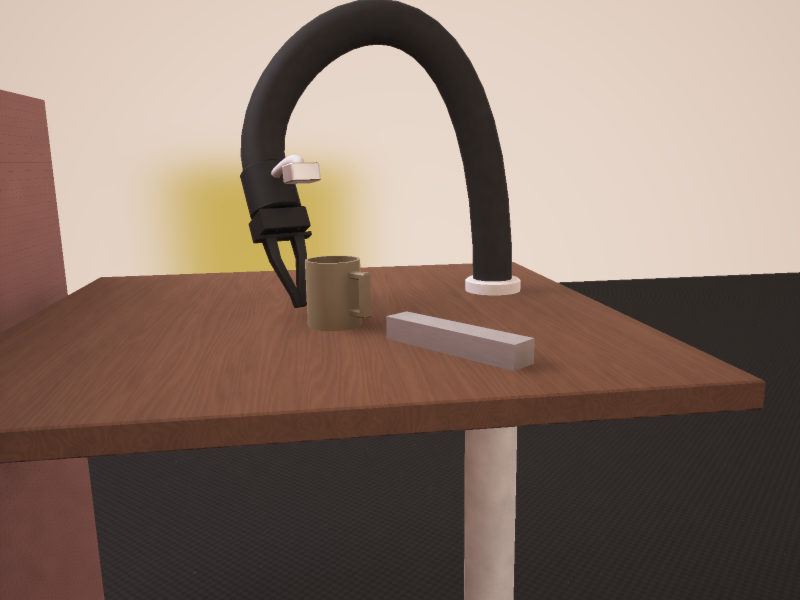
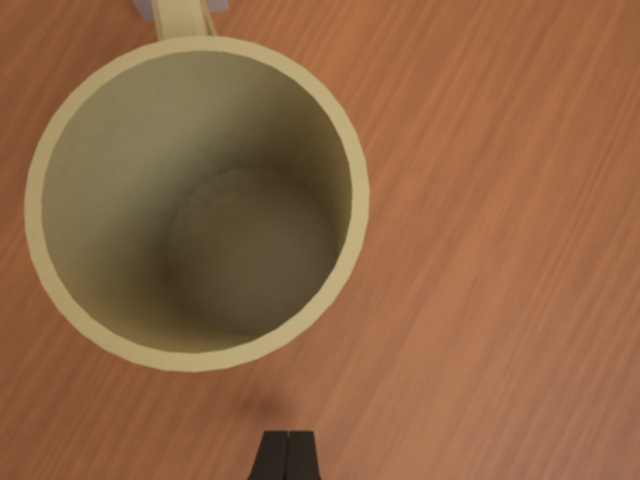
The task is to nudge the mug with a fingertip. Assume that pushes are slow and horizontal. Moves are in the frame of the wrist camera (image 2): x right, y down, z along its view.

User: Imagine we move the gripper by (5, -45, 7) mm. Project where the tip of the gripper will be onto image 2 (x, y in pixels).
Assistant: (305, 305)

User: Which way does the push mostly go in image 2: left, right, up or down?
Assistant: up

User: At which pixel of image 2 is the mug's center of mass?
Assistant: (234, 214)

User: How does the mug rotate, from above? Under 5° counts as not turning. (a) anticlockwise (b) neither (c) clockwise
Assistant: a

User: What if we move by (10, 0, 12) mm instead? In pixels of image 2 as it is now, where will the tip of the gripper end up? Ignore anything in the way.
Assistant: (318, 429)
